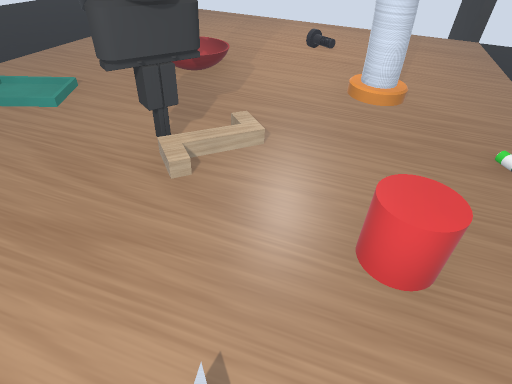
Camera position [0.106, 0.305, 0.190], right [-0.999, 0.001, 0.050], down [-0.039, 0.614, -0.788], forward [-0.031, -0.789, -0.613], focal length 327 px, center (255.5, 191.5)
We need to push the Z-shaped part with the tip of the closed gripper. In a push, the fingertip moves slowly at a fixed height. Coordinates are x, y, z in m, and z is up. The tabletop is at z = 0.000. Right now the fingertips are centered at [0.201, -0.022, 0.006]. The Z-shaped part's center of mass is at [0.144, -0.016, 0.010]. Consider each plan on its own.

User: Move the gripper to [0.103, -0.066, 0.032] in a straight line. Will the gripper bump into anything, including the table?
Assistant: No

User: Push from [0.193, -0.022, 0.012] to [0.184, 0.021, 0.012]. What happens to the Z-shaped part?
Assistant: It slides, and turns counterclockwise by about 25° (seen from above).

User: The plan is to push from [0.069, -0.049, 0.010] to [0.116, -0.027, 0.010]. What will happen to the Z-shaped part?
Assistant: It slides along with almost no turn.

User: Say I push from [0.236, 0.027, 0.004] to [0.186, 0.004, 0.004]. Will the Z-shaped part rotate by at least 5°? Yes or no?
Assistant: No

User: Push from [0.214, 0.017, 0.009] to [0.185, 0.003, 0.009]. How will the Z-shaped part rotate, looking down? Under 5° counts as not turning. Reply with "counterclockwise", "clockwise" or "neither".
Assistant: neither

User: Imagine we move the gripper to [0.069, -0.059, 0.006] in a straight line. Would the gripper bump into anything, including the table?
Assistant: Yes

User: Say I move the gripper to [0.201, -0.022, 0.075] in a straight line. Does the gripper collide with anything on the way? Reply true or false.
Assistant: false
